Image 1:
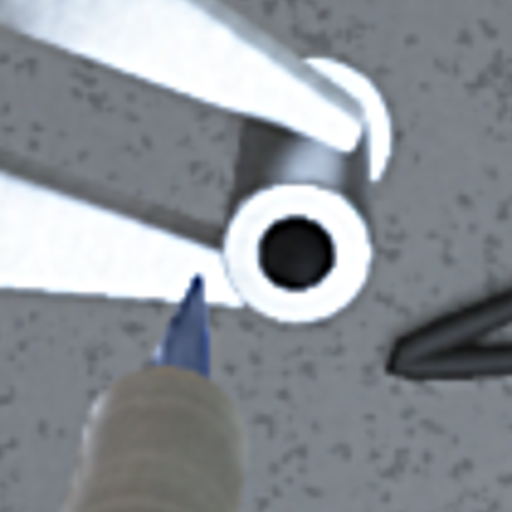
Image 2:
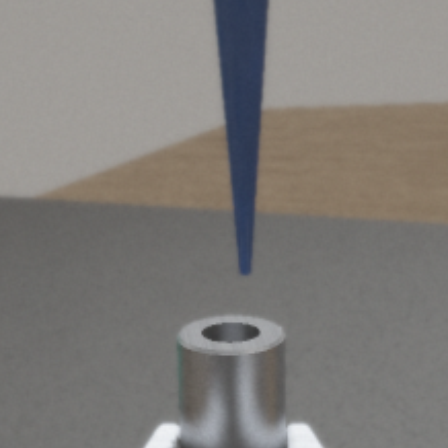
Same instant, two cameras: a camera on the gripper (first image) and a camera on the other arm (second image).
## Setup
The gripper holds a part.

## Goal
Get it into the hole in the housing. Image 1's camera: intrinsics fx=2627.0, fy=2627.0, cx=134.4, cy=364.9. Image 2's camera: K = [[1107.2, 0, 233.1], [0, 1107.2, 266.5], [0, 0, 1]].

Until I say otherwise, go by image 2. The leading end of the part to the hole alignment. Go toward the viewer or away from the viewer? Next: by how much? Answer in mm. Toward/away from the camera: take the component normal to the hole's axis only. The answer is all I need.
Away, 7.3 mm

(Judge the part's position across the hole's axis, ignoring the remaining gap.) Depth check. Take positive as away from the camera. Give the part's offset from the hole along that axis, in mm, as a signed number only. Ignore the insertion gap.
-7.3

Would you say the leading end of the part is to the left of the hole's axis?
No
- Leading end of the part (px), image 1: (197, 281)
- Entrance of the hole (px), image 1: (296, 253)
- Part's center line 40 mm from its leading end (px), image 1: (158, 478)
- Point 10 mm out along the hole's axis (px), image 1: (292, 293)
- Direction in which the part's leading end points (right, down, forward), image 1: [0.09, -0.35, 0.93]
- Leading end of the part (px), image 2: (245, 273)
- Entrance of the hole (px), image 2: (230, 332)
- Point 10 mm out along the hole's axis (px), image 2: (229, 247)
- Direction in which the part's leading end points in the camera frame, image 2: [0.02, 0.96, 0.29]
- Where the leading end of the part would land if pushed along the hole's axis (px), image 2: (246, 355)
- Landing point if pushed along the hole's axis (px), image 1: (205, 245)

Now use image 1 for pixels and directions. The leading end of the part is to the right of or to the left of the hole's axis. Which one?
Left

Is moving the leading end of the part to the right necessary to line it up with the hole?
Yes
